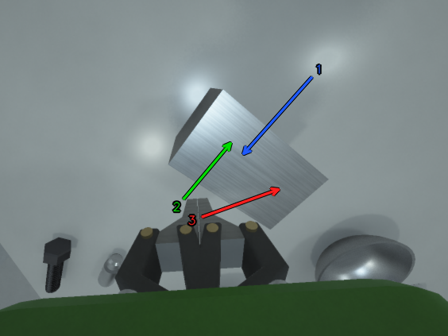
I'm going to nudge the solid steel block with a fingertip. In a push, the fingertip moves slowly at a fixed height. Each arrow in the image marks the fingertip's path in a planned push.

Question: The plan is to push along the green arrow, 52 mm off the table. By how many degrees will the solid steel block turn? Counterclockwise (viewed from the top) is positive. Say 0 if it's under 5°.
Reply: -38
